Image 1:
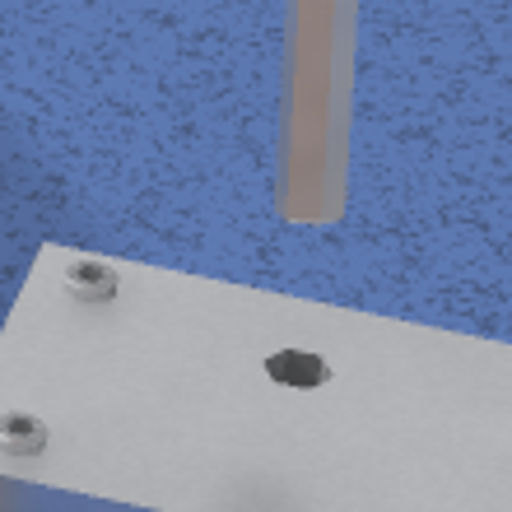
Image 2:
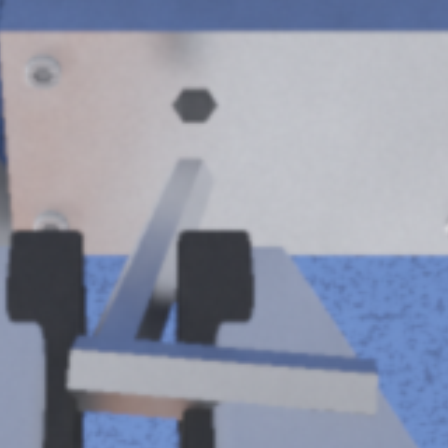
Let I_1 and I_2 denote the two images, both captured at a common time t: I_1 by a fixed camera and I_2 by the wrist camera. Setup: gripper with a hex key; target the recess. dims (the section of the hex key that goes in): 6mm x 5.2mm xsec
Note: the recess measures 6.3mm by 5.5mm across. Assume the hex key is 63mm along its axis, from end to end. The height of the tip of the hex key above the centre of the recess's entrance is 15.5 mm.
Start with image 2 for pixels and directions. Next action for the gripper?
Tilt the hex key's back end 6.8 degrees right and 19.9 degrees to the far side, pivoting on its tip. Shift the hex key 1 mm right and 1 mm to the near side. Then slide it straight in.
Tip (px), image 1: [309, 218]
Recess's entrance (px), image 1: [298, 369]
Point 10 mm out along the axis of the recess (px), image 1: [314, 270]
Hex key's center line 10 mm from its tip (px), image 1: [316, 99]
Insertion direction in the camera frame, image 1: [-0.06, 0.73, 0.68]
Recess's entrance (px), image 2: [194, 105]
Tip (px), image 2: [190, 177]
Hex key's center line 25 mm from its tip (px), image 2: [165, 241]
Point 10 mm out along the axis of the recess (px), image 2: [197, 147]
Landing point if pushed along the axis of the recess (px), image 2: [187, 111]
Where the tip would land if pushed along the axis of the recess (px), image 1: [284, 372]
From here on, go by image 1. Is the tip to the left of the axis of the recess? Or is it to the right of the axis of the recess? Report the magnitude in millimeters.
1 mm left
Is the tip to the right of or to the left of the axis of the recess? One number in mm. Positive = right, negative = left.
-1
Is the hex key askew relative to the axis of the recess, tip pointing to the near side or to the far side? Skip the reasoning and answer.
Near side
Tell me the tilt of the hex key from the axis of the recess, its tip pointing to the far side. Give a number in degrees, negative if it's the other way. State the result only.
-20.2
